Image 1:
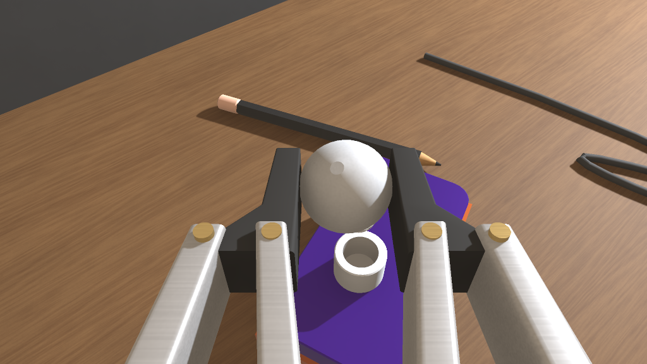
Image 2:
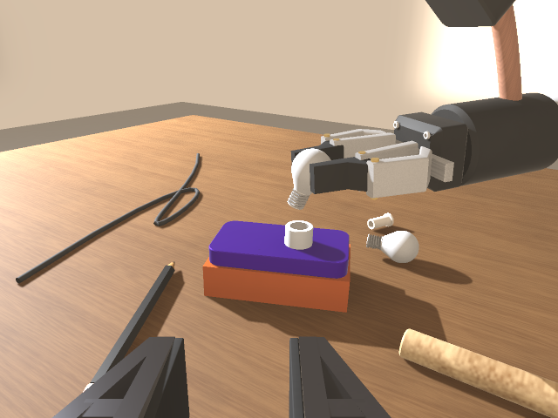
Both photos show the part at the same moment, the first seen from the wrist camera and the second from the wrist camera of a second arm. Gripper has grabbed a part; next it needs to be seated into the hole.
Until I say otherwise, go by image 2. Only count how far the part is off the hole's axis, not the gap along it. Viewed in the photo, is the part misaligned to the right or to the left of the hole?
Left
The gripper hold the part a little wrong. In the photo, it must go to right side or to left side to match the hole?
Right side
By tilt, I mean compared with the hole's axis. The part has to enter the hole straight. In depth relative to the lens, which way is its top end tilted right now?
Toward the lens
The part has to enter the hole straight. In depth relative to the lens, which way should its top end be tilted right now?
Away from the lens
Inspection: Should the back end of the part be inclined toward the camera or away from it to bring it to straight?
The back end should be inclined 5° away from the camera.
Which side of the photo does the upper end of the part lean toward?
The right.
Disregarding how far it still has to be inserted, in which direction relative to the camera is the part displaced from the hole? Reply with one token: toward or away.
toward
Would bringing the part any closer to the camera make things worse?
Yes
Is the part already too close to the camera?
Yes
